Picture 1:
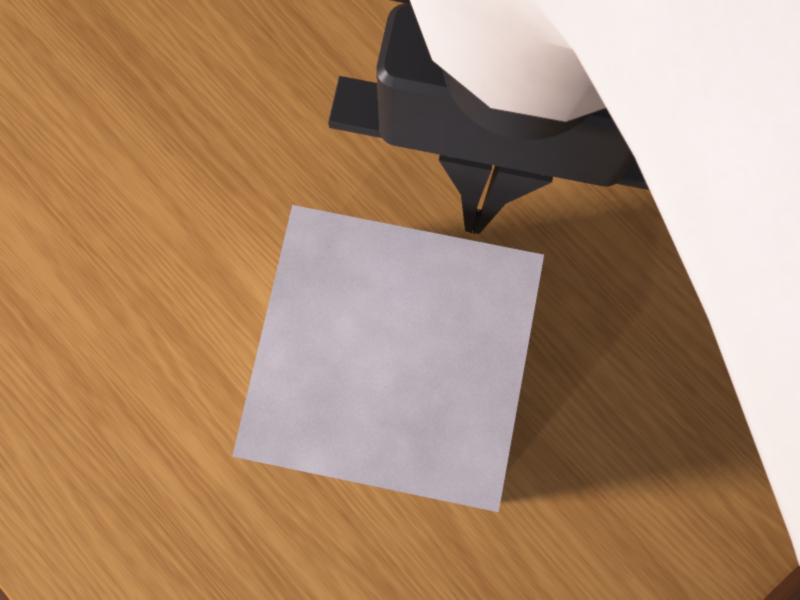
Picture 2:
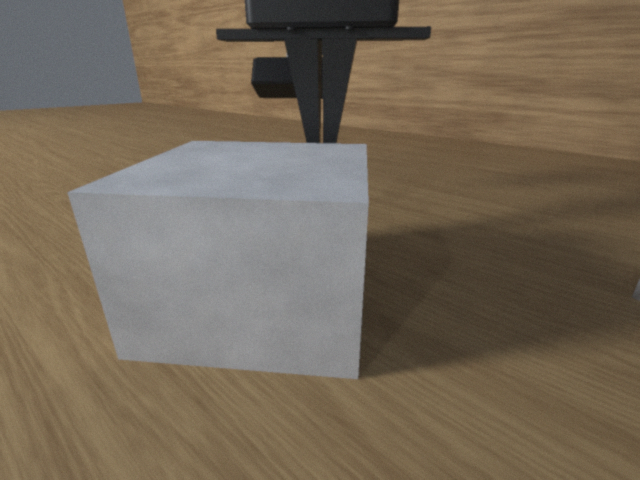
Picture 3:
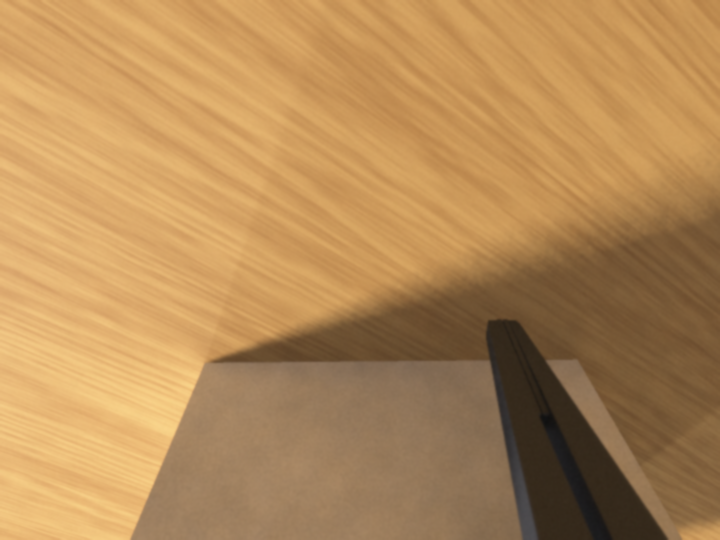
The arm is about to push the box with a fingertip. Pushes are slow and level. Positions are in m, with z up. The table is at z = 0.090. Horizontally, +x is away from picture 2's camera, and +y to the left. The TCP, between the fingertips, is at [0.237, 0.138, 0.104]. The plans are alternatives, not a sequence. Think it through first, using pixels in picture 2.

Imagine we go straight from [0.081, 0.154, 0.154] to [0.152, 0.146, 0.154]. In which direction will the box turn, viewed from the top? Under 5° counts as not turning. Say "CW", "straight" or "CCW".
Center of mass: [259, 237]
Path: [273, 272] to [306, 199]
Looking along the push, its line passes 0.027 m right of the center of mass.
Pushing on the right turns it counterclockwise.
Answer: CCW

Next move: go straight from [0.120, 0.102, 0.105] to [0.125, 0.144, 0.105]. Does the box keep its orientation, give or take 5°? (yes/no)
Center of mass: [259, 237]
Path: [399, 322] to [311, 316]
Looking along the push, its line passes 0.033 m left of the center of mass.
Pushing on the left turns it clockwise.
Answer: no

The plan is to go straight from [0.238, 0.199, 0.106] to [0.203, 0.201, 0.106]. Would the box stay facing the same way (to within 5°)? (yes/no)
Center of mass: [259, 237]
Path: [241, 224] to [228, 244]
Looking along the push, its line passes 0.031 m right of the center of mass.
Pushing on the right turns it counterclockwise.
Answer: no

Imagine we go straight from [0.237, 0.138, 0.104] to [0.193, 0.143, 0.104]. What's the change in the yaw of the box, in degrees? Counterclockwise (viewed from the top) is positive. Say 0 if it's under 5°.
Center of mass: [259, 237]
Path: [321, 226] to [314, 252]
Looking along the push, its line passes 0.025 m left of the center of mass.
Pushing on the left turns it clockwise.
Answer: -6
